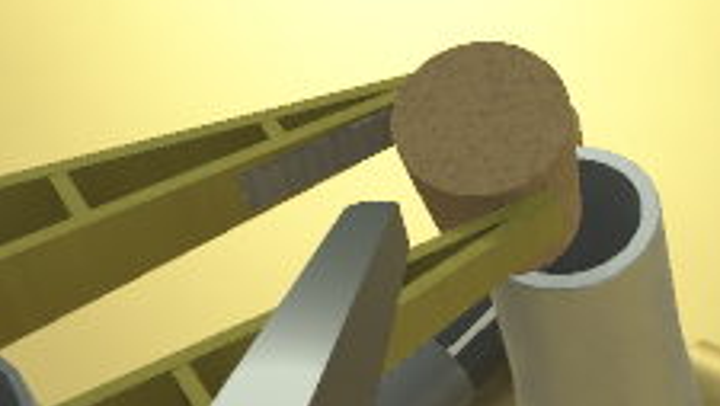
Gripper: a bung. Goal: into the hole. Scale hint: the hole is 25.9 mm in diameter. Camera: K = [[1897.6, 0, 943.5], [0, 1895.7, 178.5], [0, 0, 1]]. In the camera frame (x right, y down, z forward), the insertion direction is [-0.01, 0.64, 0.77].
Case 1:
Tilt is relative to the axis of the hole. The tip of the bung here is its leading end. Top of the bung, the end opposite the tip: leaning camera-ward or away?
Camera-ward
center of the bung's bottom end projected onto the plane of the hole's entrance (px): [520, 252]

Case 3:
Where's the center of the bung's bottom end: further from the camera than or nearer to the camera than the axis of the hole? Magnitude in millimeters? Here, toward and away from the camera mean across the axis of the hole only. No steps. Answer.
nearer, 5.7 mm
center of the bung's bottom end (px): [510, 213]
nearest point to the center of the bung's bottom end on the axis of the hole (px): [558, 176]
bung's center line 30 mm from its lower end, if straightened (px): [479, 92]
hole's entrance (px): [567, 215]
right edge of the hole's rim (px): [640, 198]
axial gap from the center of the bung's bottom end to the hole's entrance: 10.6 mm
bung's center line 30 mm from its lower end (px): [484, 126]
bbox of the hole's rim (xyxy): [491, 158, 642, 274]

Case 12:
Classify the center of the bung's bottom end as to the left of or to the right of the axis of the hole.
left
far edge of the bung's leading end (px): [496, 154]
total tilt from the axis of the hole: 13 degrees
